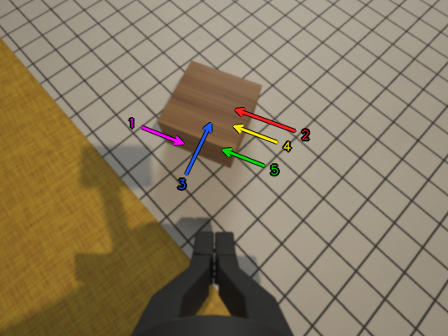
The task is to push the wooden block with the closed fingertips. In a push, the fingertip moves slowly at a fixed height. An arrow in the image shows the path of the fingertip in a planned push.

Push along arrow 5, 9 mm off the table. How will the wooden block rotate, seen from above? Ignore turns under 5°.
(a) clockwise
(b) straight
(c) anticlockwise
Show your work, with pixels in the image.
The push goes from (263, 165) to (223, 150).
In the image, it goes mostly left.
The center of mass is at (211, 115). Projected to the push's height, it's at (211, 121).
The push's line passes below the center of mass.
Pushing left, below the center of mass, turns it clockwise.
Answer: a
